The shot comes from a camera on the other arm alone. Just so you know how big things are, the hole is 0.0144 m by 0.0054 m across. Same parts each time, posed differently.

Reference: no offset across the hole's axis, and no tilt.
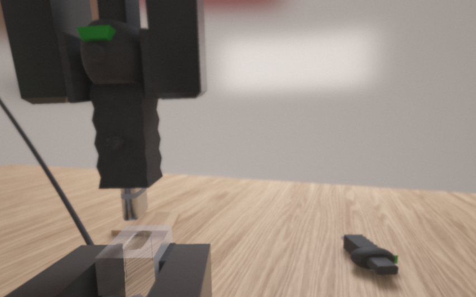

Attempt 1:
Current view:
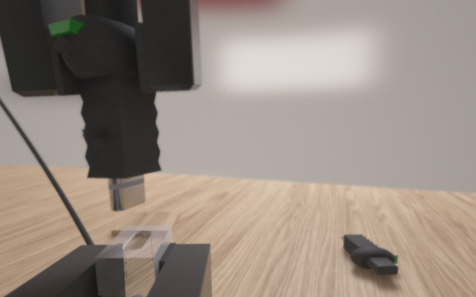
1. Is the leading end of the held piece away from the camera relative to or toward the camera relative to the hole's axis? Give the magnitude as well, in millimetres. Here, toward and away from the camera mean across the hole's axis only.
Away, 2.0 mm
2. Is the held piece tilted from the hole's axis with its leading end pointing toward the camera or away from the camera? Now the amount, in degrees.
Toward, 3 degrees
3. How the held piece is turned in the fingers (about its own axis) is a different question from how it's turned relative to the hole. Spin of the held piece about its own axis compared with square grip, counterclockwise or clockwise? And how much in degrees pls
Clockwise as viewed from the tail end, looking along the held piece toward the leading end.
Clockwise, 20 degrees
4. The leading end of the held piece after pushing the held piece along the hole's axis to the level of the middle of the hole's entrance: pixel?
(131, 238)

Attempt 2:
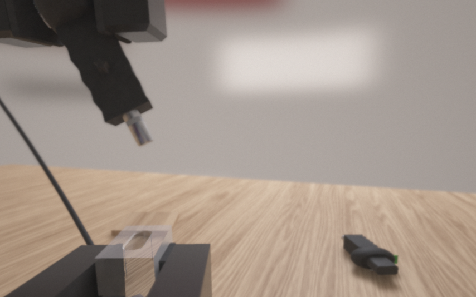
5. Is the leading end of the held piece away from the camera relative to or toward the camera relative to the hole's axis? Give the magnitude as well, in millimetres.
Away, 4.9 mm
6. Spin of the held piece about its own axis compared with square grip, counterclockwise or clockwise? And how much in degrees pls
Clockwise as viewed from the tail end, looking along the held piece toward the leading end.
Counterclockwise, 13 degrees
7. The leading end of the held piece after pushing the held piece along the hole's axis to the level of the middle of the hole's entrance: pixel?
(152, 232)

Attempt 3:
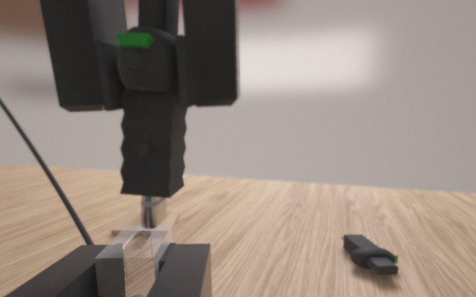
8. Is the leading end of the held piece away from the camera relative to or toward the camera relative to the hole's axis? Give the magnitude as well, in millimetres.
Toward, 2.8 mm
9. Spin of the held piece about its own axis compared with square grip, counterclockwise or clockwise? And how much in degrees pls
0 degrees
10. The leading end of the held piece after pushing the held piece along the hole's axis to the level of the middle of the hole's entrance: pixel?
(155, 240)

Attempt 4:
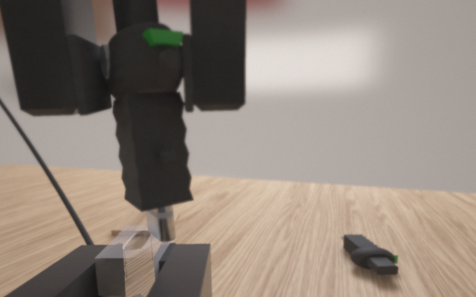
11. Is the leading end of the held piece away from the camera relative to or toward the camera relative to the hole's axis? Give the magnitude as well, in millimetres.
Toward, 10.2 mm
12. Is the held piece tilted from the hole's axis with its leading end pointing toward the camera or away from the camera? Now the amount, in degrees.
Toward, 1 degree
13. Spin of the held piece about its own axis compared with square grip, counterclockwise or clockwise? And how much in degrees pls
Counterclockwise, 25 degrees
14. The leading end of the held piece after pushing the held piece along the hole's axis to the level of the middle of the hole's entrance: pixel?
(162, 250)

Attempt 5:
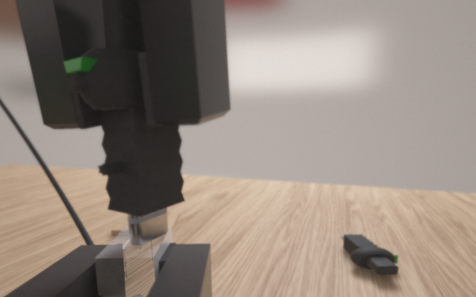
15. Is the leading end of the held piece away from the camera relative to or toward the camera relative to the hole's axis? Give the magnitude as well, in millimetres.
Toward, 3.6 mm
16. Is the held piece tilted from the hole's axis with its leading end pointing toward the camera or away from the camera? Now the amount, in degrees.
0 degrees
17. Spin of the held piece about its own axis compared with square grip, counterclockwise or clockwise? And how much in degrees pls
Clockwise, 14 degrees
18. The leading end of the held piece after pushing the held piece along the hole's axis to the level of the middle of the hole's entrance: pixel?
(150, 242)

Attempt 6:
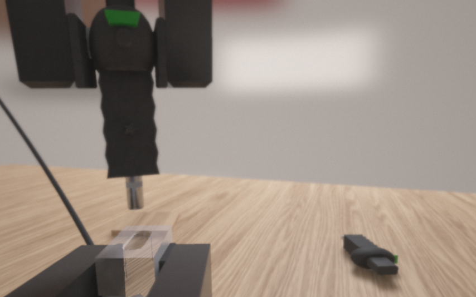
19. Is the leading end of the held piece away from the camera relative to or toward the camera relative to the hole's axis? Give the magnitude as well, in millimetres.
0.0 mm
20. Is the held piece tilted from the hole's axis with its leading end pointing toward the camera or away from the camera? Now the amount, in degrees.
0 degrees
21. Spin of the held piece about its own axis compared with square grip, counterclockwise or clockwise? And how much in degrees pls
Counterclockwise, 4 degrees
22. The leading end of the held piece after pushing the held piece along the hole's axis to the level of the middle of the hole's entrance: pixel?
(138, 239)

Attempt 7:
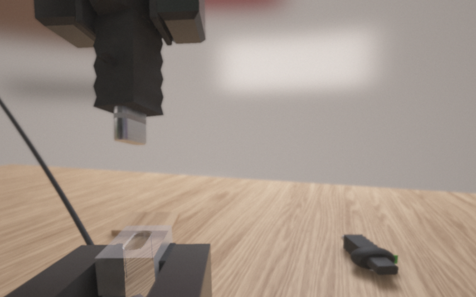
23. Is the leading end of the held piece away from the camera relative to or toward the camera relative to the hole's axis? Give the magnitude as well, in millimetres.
Away, 6.1 mm
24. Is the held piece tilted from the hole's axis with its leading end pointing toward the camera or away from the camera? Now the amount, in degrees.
Toward, 11 degrees
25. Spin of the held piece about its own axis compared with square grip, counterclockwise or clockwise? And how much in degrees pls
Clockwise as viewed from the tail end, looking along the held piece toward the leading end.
Clockwise, 16 degrees
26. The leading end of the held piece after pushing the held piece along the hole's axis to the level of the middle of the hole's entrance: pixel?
(137, 232)
